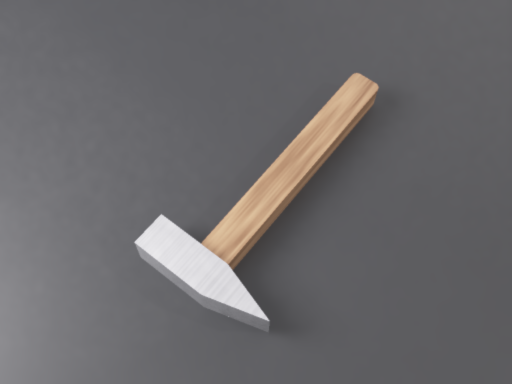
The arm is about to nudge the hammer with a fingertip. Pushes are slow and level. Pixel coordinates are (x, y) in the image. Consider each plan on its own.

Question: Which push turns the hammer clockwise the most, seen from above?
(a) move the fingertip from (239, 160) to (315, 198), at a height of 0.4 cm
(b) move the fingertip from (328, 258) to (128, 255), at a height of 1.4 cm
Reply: (a)
